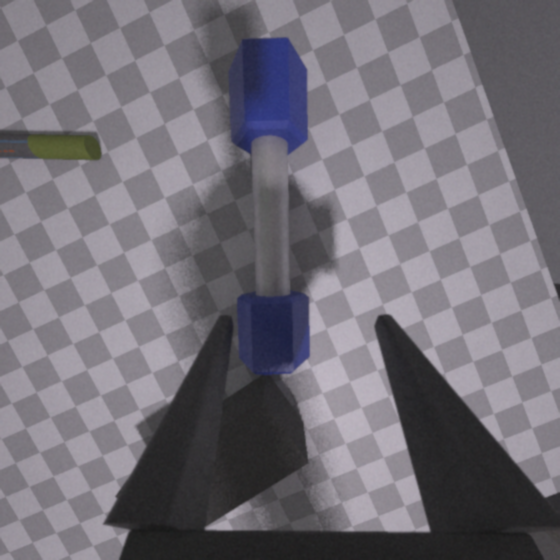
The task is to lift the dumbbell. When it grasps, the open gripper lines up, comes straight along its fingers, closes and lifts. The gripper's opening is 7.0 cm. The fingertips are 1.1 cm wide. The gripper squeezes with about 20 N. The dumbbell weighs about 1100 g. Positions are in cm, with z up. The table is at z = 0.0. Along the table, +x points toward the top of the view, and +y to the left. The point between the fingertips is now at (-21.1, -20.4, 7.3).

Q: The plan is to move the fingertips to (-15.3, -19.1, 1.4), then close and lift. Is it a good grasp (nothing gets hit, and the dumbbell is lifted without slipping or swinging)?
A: Yes.
